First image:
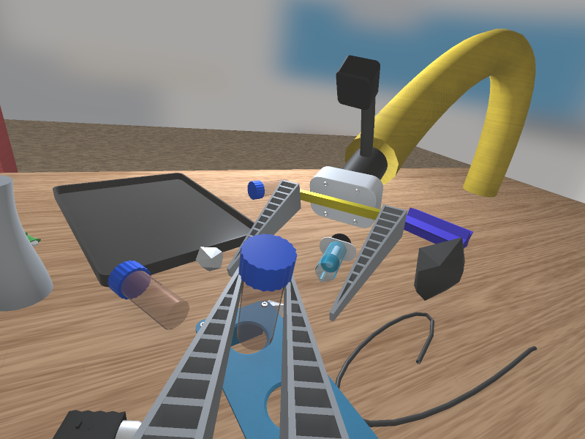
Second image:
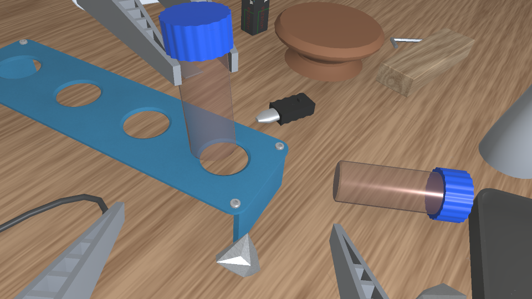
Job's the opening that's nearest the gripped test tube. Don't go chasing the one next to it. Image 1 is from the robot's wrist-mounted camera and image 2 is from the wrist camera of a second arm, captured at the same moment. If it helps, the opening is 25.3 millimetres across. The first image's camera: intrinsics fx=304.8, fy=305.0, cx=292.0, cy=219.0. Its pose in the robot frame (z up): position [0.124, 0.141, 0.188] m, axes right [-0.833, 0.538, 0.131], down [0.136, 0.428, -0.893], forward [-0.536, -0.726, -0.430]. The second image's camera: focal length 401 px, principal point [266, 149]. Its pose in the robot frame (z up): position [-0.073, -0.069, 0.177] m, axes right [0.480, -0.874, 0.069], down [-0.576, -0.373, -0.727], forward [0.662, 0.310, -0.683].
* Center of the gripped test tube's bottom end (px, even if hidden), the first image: [255, 334]
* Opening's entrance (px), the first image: [247, 337]
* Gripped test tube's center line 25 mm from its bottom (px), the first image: [259, 308]
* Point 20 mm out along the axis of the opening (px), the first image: [249, 313]
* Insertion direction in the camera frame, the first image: [-0.13, 0.89, 0.43]
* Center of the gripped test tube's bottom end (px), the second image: [213, 147]
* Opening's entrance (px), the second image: [224, 156]
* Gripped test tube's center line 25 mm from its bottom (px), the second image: [207, 106]
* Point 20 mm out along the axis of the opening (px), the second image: [223, 126]
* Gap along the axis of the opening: 5.6 mm
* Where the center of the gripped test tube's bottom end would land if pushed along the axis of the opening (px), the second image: [213, 155]
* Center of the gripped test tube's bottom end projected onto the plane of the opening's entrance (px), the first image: [254, 340]

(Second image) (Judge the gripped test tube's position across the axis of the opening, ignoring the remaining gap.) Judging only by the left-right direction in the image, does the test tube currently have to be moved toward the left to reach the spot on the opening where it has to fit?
No

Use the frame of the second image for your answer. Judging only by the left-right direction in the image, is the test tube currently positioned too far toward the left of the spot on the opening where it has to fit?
Yes

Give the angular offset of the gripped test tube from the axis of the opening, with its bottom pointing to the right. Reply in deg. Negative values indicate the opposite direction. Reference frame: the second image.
5.0

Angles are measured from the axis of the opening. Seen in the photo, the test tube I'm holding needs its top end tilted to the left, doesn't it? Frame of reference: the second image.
No

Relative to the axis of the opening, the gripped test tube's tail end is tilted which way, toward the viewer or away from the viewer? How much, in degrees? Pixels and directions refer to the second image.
5.8 degrees away
